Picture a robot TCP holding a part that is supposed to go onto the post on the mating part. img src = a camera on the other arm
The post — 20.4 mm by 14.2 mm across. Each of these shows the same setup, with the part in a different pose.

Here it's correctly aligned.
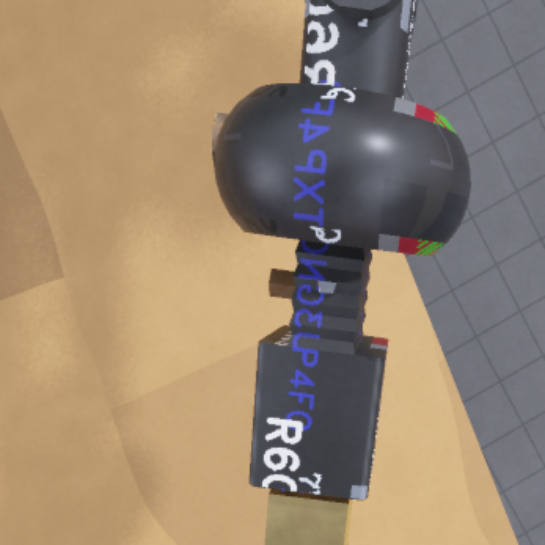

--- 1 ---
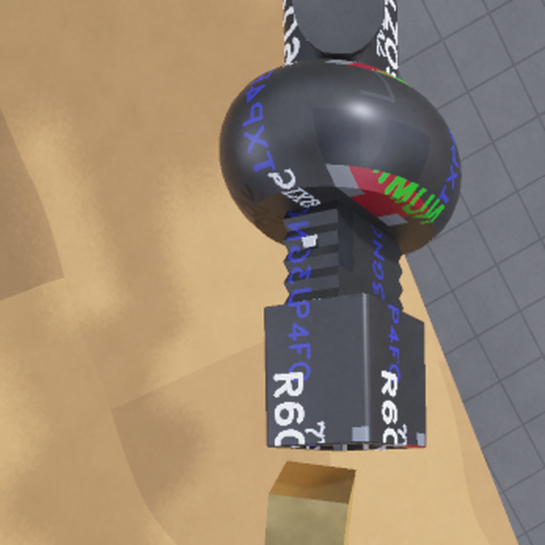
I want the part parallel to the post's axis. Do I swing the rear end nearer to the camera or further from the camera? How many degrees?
nearer, 19°
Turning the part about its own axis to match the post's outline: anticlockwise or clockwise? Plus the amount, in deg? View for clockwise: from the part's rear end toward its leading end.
anticlockwise, 25°
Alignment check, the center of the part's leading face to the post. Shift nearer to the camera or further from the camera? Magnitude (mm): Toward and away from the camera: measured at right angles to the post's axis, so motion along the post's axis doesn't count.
further, 0.4 mm
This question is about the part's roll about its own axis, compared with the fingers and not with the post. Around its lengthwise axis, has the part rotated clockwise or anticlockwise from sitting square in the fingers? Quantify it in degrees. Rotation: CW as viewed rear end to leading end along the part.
clockwise, 22°
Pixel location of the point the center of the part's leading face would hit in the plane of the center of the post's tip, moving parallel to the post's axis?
[346, 484]

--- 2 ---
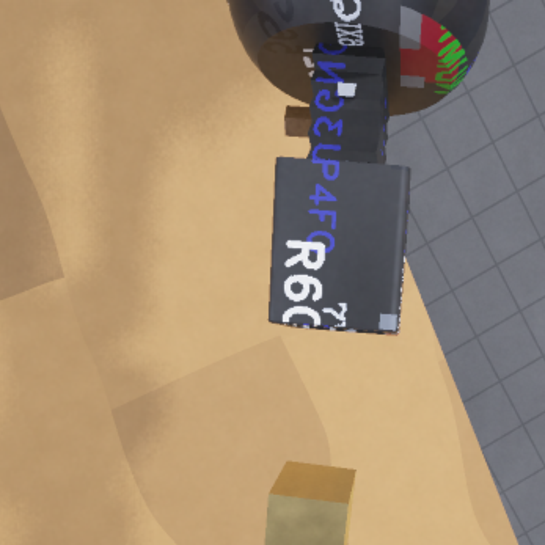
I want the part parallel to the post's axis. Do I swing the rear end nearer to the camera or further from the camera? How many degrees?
nearer, 8°
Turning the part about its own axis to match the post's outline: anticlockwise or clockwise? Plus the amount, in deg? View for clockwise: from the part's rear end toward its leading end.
anticlockwise, 1°
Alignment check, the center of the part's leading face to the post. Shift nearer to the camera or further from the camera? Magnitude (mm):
further, 1.4 mm
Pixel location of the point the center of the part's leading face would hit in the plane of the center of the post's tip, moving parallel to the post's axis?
[323, 484]

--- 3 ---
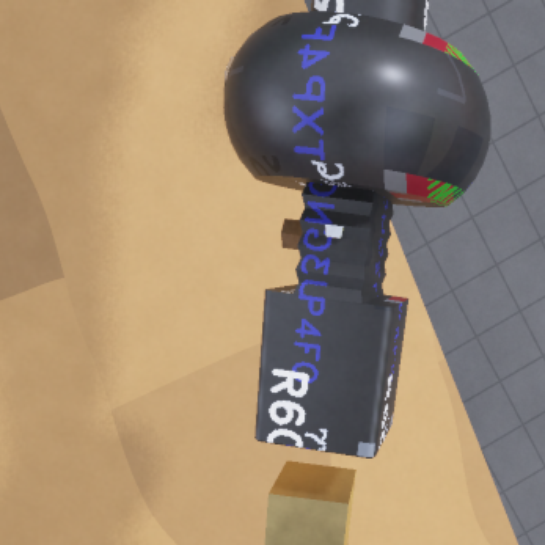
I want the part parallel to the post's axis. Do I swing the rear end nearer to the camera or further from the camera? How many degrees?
0°
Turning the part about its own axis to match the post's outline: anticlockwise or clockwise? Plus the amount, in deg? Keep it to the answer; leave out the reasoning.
anticlockwise, 6°
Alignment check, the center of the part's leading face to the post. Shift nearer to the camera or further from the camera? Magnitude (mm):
further, 1.7 mm
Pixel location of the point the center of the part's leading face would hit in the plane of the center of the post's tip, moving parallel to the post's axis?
[323, 484]

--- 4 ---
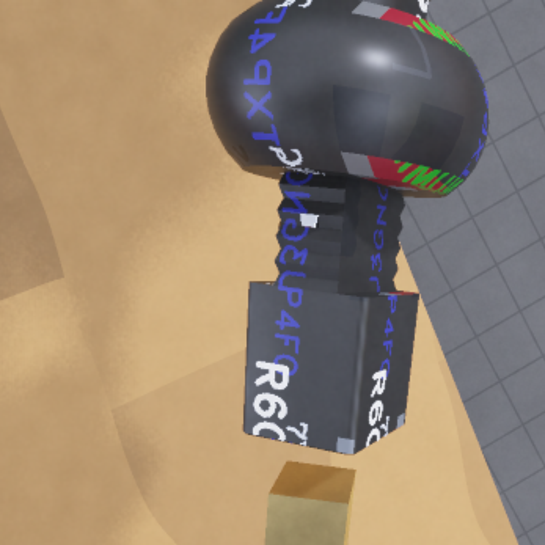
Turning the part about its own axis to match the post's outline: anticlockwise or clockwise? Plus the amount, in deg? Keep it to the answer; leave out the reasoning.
anticlockwise, 19°
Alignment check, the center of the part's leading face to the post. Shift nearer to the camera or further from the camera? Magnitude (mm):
further, 3.9 mm
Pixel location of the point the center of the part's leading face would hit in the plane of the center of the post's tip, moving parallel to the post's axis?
[322, 488]

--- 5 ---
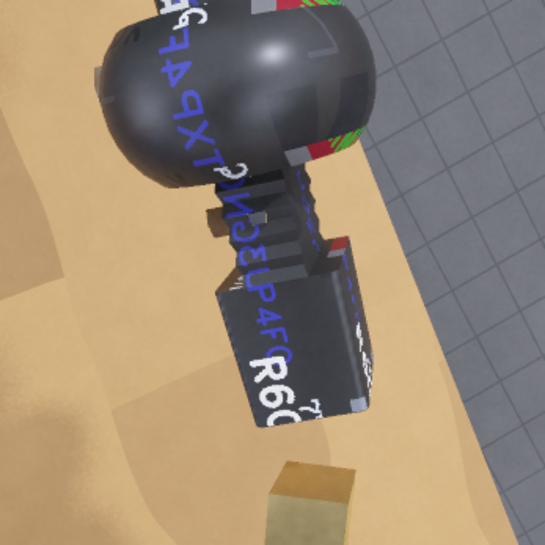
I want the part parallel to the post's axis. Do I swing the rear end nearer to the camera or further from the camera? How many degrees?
further, 11°
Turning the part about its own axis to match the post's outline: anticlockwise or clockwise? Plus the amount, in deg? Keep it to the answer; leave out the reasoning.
0°
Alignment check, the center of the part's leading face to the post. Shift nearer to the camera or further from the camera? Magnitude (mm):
nearer, 7.0 mm
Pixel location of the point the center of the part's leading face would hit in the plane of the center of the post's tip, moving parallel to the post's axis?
[311, 468]

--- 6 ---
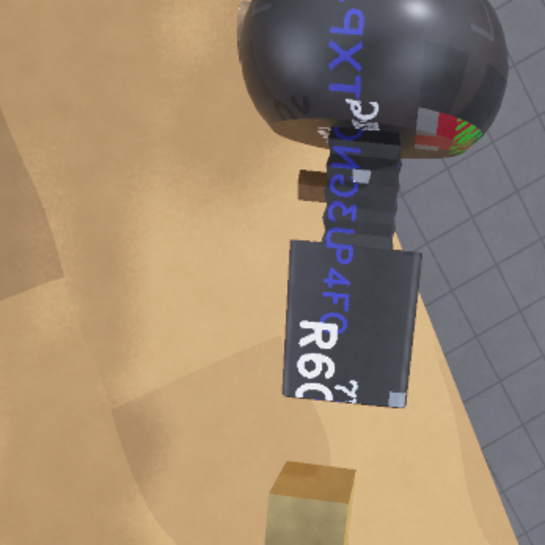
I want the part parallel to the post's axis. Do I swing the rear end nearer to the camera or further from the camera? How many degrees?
0°
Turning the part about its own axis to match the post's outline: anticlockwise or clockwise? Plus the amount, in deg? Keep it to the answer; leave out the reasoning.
0°
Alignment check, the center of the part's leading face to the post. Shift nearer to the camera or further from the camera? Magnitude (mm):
further, 0.4 mm
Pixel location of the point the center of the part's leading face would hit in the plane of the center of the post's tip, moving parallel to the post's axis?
[338, 483]

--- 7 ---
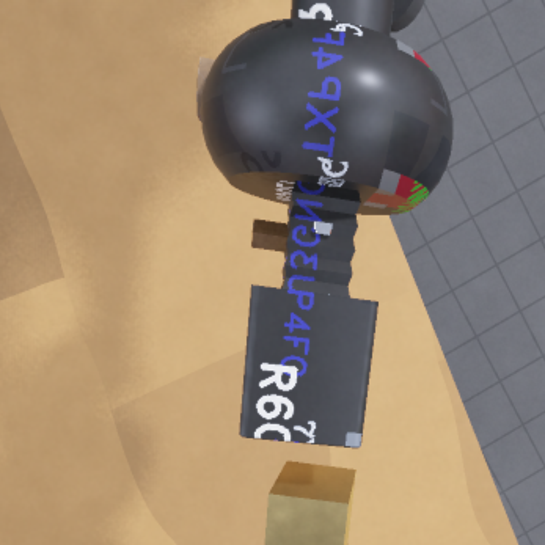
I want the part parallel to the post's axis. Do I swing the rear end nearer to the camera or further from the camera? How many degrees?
nearer, 5°
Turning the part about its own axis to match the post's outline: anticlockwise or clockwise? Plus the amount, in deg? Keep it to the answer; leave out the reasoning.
clockwise, 10°
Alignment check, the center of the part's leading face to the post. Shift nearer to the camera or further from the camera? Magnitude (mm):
nearer, 0.6 mm
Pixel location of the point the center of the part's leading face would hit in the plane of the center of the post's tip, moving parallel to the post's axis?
[293, 477]
